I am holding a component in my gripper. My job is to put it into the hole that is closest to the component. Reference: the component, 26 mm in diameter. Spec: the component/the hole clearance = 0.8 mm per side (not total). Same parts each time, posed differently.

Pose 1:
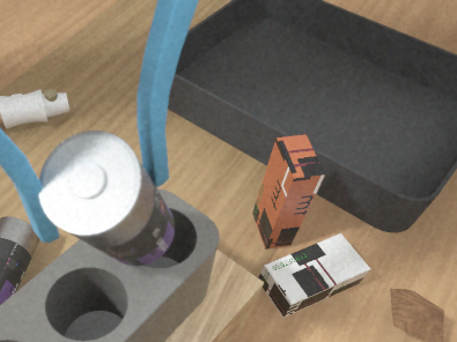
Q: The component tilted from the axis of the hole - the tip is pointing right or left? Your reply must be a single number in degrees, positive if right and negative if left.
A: 12

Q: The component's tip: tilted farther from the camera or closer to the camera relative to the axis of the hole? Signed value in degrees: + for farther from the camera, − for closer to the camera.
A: 23

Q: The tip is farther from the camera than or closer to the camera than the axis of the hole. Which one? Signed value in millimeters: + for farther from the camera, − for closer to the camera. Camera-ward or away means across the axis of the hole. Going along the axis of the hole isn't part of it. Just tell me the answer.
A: -2

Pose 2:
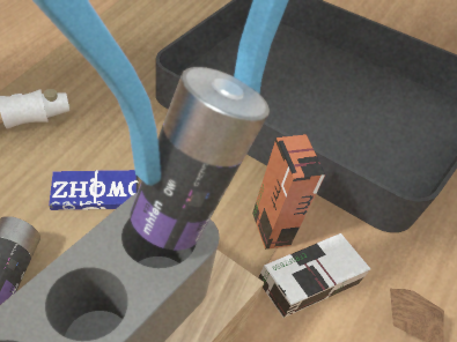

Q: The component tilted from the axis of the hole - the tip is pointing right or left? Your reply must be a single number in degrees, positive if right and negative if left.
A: -18

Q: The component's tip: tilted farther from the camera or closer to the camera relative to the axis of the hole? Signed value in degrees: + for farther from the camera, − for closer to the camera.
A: -12

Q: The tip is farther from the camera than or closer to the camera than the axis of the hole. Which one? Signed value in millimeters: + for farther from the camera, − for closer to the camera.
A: 1
